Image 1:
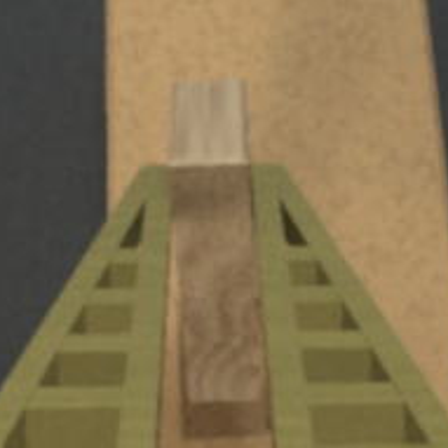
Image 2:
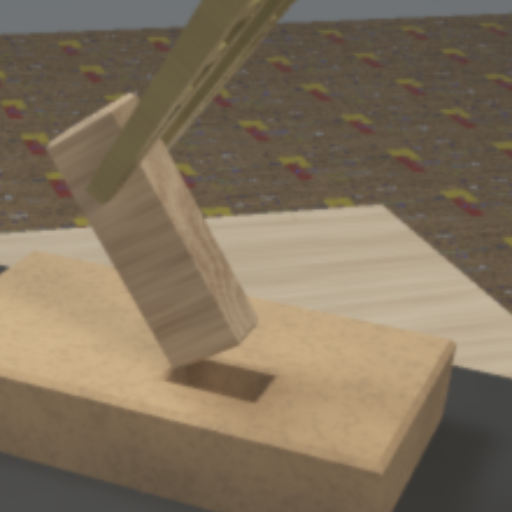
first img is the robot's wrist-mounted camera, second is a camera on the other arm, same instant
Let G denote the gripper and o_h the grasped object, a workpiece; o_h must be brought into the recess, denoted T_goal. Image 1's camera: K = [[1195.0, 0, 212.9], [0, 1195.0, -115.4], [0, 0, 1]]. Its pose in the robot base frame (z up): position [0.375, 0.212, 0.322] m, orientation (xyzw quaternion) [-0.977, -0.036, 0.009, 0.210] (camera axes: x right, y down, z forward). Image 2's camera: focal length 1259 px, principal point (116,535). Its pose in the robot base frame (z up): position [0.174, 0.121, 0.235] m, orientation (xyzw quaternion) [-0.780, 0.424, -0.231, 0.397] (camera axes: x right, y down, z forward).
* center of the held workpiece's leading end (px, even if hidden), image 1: (224,357)
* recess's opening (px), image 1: (224,366)
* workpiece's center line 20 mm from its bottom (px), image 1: (218,269)
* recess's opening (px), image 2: (220,375)
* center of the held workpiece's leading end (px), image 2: (217,347)
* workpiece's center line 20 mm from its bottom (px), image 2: (167,258)
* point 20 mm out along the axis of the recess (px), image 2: (227,282)
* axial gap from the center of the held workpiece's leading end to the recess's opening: 5.9 mm
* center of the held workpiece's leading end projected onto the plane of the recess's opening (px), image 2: (215,374)
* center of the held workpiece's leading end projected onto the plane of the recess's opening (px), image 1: (224,359)

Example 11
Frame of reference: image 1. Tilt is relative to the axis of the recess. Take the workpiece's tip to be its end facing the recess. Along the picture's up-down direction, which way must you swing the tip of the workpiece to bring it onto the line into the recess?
Upward

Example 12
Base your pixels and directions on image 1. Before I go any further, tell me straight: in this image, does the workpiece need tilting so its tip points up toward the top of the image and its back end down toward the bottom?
Yes

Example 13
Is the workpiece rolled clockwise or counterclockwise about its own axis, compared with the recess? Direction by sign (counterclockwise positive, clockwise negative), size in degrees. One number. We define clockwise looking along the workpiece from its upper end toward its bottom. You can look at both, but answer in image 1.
-1.8

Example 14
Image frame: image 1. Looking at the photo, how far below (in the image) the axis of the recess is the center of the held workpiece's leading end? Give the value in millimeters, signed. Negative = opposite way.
-1.0

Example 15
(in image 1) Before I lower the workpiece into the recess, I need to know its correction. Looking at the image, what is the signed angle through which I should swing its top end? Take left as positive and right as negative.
-2.7°

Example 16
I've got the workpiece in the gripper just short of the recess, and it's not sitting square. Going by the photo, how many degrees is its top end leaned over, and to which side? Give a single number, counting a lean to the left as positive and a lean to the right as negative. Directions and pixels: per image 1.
2.7°
